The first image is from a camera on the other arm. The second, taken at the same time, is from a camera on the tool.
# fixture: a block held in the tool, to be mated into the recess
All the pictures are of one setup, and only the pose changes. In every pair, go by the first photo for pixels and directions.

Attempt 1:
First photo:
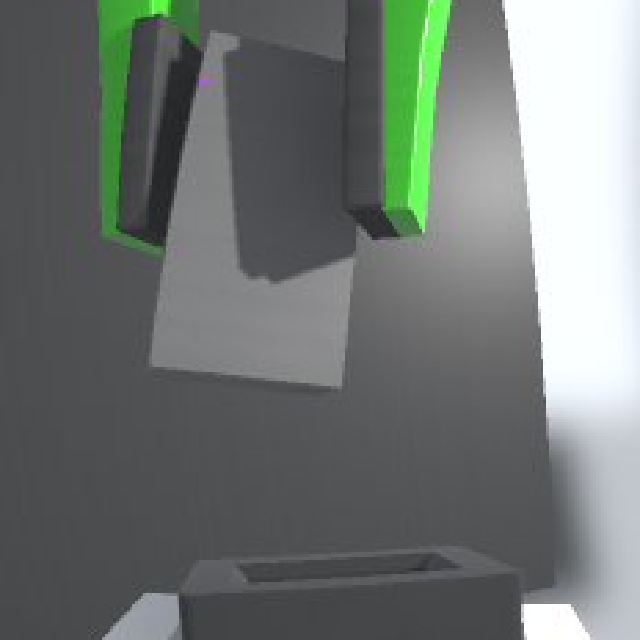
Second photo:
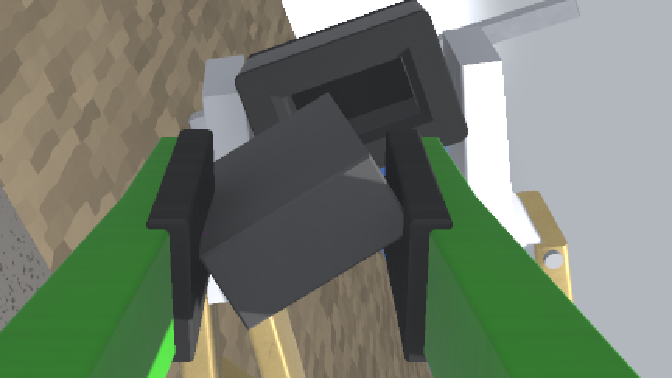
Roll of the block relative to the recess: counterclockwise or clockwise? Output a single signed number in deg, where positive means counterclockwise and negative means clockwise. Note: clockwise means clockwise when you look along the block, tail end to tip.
11

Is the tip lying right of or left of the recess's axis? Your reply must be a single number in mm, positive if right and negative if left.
-14

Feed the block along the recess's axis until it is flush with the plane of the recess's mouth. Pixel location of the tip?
[247, 571]

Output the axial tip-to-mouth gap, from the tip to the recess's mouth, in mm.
27 mm

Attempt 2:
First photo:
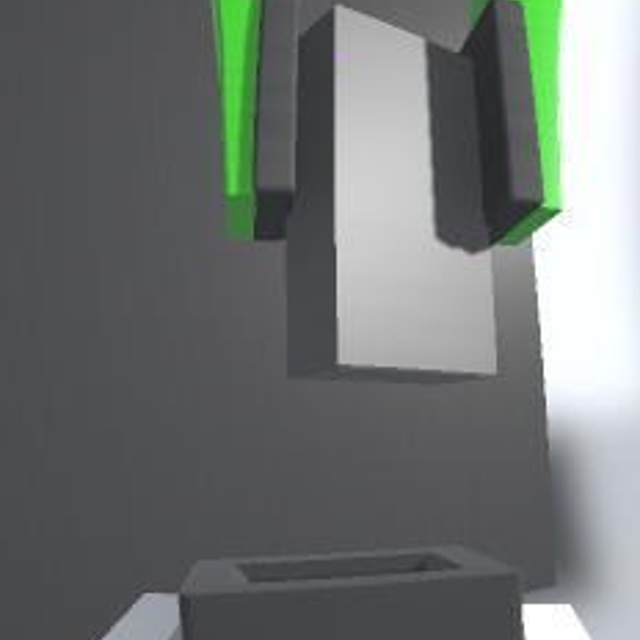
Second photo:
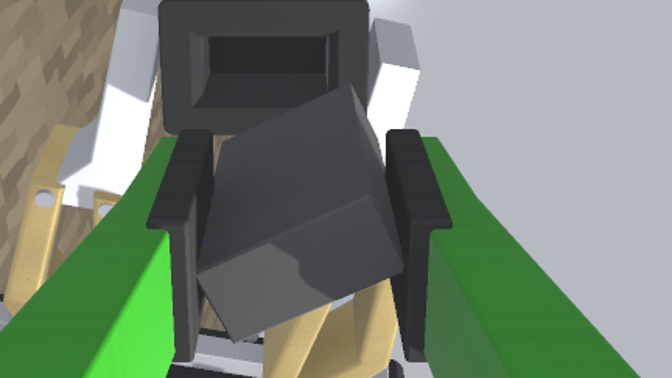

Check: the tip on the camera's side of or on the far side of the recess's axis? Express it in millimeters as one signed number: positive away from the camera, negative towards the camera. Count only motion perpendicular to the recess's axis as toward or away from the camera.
-5

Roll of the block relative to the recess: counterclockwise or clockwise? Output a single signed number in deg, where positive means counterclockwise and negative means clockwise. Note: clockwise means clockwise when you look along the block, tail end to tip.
26

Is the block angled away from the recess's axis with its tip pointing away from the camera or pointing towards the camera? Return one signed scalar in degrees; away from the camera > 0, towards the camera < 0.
0

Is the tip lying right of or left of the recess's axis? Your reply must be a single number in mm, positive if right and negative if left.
9

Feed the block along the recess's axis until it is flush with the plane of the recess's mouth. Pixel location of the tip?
[403, 570]

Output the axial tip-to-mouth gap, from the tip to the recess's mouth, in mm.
26 mm

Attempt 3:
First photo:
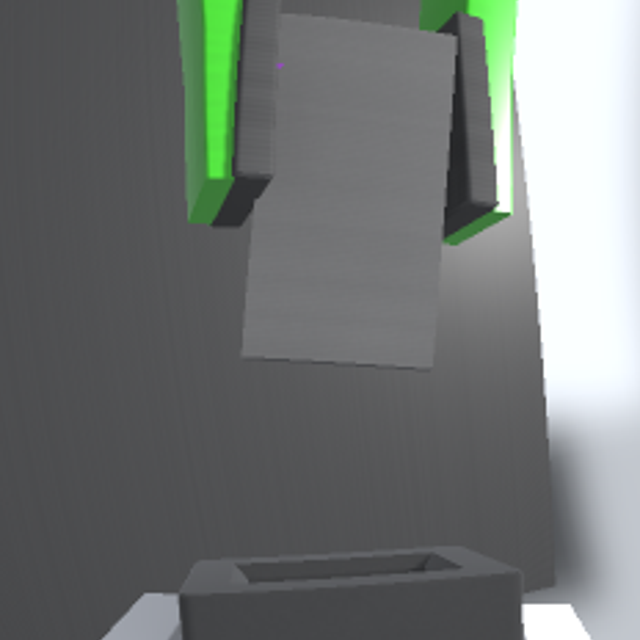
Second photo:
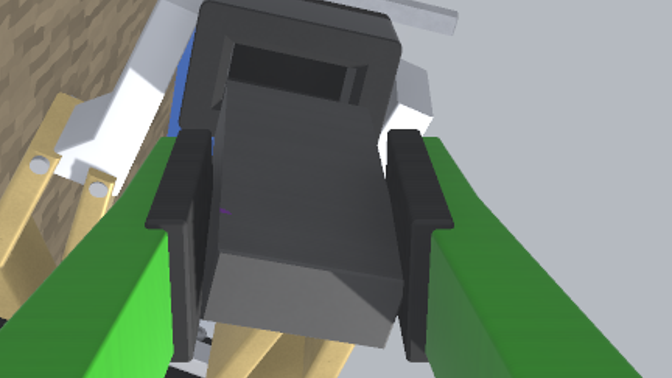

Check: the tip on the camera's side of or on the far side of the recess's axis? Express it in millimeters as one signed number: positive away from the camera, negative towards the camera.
2

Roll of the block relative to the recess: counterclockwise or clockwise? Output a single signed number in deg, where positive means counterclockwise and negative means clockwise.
-1

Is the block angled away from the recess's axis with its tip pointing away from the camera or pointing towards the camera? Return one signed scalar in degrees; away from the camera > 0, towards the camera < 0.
8

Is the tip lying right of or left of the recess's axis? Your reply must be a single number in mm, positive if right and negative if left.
0

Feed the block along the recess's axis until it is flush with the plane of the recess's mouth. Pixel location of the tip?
[341, 564]

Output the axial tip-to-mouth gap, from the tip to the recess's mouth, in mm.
29 mm

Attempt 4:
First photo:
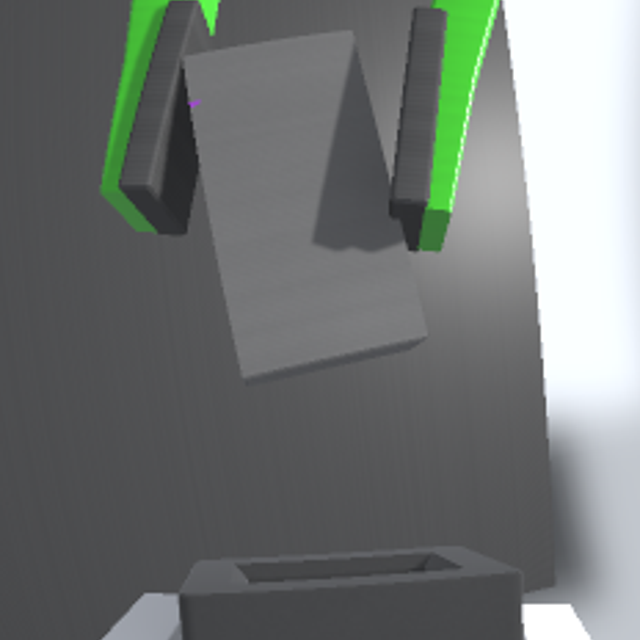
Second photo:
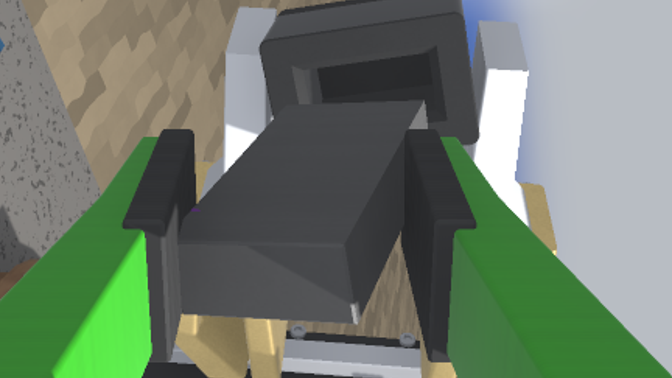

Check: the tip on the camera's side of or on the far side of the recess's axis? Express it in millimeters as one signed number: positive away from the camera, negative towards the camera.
2

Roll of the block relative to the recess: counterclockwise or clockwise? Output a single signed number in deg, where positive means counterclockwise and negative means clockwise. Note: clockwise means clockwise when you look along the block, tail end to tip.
-1

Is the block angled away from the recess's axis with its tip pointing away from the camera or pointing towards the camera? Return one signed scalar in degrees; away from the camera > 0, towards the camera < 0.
2

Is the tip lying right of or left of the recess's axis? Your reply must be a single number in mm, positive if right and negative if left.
0

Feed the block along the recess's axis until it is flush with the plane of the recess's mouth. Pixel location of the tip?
[341, 564]

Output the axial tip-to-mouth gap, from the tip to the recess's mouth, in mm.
29 mm
